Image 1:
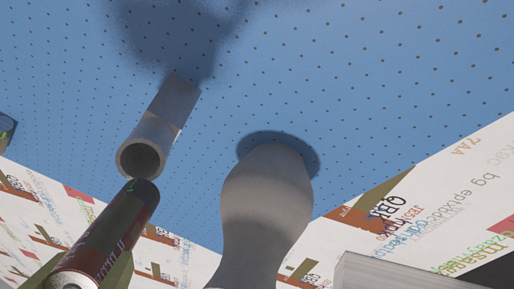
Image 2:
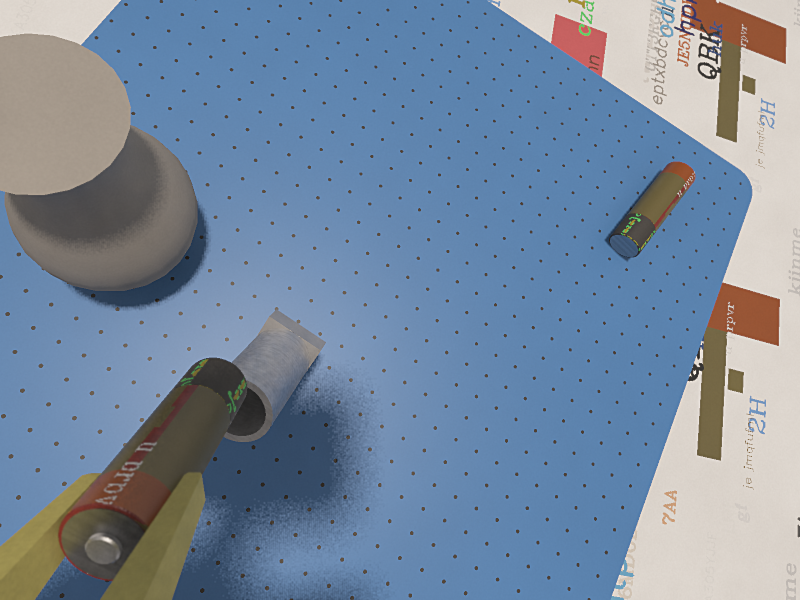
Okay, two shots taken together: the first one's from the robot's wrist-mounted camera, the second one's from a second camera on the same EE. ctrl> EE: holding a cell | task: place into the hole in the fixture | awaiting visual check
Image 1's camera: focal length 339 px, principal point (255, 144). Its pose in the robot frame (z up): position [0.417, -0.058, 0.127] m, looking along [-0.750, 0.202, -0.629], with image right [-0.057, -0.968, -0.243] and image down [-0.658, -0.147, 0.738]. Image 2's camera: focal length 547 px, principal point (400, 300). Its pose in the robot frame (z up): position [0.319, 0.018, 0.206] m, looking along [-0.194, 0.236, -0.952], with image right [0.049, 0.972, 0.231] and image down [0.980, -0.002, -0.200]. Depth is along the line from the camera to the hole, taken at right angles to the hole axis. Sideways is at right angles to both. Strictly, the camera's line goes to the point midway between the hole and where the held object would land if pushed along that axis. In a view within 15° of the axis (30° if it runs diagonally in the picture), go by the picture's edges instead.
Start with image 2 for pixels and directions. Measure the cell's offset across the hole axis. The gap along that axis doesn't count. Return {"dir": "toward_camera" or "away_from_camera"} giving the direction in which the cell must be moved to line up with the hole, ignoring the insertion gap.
{"dir": "away_from_camera"}
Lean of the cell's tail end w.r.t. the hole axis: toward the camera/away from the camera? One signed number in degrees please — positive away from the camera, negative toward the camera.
-5
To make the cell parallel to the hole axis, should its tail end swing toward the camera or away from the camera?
away
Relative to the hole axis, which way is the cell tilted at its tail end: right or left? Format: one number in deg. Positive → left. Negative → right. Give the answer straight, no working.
-5
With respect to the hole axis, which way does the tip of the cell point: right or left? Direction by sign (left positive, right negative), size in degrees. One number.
5
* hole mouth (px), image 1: (140, 161)
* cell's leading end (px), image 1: (141, 195)
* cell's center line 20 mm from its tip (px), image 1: (121, 224)
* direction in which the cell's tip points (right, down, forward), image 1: [0.01, -0.32, 0.95]
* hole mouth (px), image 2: (237, 410)
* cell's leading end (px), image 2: (217, 384)
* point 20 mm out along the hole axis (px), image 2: (199, 457)
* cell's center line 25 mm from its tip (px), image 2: (174, 446)
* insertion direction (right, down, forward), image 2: [0.13, -0.32, 0.94]
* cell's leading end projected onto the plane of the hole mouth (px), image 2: (229, 371)
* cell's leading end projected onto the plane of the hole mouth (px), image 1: (145, 186)
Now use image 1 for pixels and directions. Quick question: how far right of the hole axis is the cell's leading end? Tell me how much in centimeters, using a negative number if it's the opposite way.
0.60
